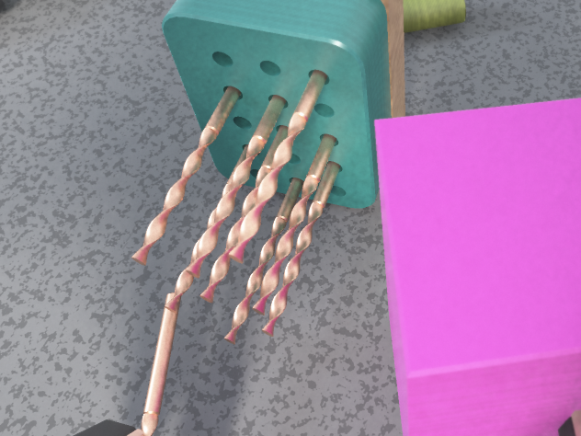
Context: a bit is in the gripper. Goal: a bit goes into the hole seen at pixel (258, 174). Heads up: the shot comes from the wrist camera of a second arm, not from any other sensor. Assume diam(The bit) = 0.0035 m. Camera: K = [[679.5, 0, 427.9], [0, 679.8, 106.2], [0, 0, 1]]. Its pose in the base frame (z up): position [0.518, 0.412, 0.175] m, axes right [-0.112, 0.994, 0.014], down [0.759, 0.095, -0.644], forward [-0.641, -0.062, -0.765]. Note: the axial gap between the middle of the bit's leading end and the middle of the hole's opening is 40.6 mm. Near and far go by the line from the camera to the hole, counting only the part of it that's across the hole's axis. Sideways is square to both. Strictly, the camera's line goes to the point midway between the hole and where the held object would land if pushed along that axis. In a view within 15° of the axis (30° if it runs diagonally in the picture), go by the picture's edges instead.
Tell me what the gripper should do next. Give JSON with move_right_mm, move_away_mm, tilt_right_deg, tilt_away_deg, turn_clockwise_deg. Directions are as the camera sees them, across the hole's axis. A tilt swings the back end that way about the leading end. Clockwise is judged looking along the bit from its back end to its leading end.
{"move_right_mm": 5.9, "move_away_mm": 1.2, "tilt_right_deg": -15, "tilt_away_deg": 8, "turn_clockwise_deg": 0}

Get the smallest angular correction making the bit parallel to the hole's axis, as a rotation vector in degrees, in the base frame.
[0, 0, -17]

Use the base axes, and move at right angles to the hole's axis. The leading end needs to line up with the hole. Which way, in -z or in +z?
-z

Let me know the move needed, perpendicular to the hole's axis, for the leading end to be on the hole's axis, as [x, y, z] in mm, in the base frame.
[0.6, 4.9, -3.5]

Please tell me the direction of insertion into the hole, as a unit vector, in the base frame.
[-0.99, 0.12, 0.00]

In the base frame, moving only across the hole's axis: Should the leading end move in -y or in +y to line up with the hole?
+y
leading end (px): (174, 294)
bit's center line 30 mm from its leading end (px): (149, 423)
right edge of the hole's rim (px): (266, 178)
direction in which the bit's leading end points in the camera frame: [-0.06, -0.76, 0.65]
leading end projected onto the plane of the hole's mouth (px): (240, 164)
